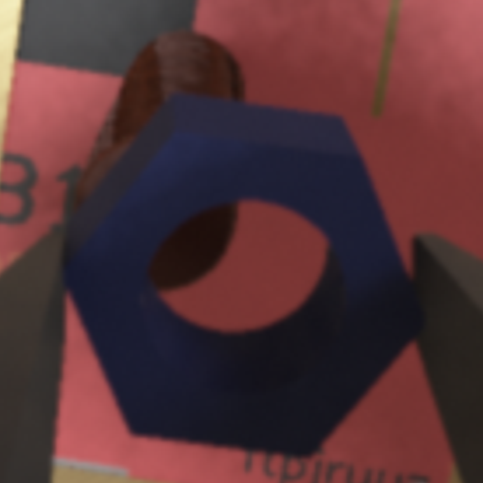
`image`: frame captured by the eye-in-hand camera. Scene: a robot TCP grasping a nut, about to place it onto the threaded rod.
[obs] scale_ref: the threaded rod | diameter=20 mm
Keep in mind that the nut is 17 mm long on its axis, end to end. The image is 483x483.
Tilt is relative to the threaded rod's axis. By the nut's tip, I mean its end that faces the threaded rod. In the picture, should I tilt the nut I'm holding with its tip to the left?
No

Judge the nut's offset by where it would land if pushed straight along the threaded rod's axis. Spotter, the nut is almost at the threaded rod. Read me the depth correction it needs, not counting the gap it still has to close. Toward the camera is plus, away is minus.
-1.4 mm

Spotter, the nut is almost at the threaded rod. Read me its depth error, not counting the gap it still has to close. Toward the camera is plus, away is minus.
+1.4 mm

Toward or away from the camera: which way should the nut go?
Away from the camera

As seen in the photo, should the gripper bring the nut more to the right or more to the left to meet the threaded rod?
It should bring it more to the left.
